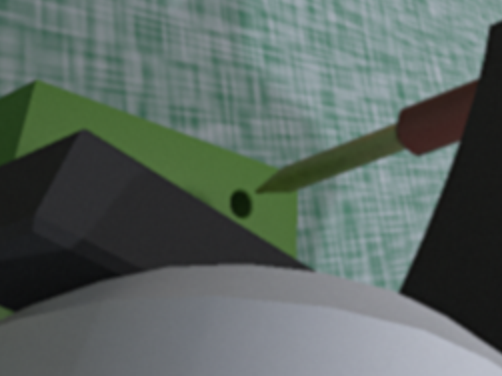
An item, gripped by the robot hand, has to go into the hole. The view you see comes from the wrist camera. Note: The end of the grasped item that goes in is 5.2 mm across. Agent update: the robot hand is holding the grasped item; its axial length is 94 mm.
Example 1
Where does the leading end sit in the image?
[256, 191]
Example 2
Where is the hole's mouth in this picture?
[241, 203]
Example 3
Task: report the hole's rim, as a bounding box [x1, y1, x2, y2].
[230, 190, 252, 217]
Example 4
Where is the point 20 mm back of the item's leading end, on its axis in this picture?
[338, 160]
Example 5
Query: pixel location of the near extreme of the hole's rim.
[231, 207]
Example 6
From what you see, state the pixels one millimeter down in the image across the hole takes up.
5.0
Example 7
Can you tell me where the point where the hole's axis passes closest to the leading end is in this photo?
[270, 192]
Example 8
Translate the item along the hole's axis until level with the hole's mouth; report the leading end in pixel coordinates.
[226, 202]
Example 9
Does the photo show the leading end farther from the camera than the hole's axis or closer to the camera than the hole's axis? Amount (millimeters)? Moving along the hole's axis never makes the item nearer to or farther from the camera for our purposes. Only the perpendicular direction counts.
3.6 mm closer
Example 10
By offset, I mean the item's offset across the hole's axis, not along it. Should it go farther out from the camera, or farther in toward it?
Farther out from the camera, 3.6 mm.
